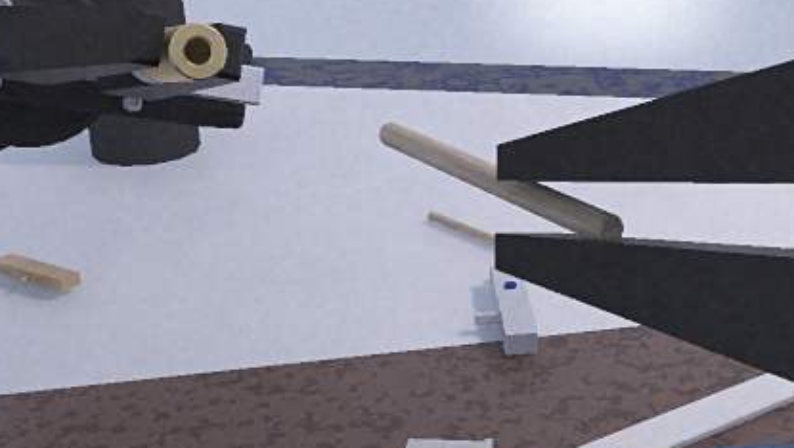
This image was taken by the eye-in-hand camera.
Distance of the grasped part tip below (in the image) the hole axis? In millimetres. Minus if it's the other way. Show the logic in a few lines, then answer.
Tip at (389, 133), hole at (198, 51)
Gap along the axis ≈ 25.8 mm
Pushed straight in, it lands at (331, 131)
Its miss has a component of 83.6 px down in the image
Scale that way ≈ 5.07 px/mm
Offset = 83.6 / 5.07 = 16.5 mm
Answer: 16.5

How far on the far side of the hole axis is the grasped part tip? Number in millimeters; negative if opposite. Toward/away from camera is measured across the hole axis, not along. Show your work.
Tip at (389, 133), hole at (198, 51)
Gap along the axis ≈ 25.8 mm
Pushed straight in, it lands at (331, 131)
Its miss has a component of 128.2 px farther from the camera
Scale that way ≈ 4.87 px/mm
Offset = 128.2 / 4.87 = 26.3 mm
Answer: 26.3

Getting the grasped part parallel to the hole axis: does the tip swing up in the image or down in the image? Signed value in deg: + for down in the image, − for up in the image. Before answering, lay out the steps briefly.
Tip at (389, 133)
50 mm back along its center line: (538, 199)
If it were straight, that would be at (544, 139)
The difference has a component of 59.3 px down in the image
At about 6.63 px/mm, that's 59.3 / 6.63 = 8.9 mm
Its tail end leans asin(8.9 / 50) = 10° that way, so its tip points up in the image
Answer: 10

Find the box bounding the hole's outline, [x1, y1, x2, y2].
[185, 38, 212, 64]

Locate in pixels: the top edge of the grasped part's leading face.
(390, 121)

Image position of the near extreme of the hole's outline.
(185, 51)

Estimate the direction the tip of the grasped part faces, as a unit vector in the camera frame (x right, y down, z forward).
[-0.57, -0.22, 0.79]

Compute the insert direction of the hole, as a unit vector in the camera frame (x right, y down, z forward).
[-0.59, -0.04, 0.81]

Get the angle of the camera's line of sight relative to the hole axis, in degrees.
18

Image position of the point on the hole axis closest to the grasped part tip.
(247, 45)
